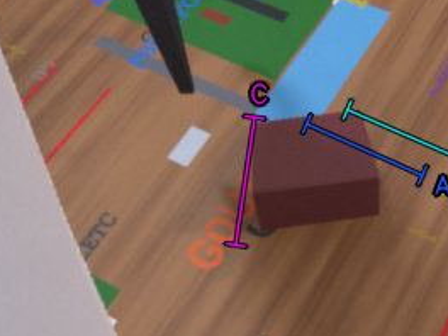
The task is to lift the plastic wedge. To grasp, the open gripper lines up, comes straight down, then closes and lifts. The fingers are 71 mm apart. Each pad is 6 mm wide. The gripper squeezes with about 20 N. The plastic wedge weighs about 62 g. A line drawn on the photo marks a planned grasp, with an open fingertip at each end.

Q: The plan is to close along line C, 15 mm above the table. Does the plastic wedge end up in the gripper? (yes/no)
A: no
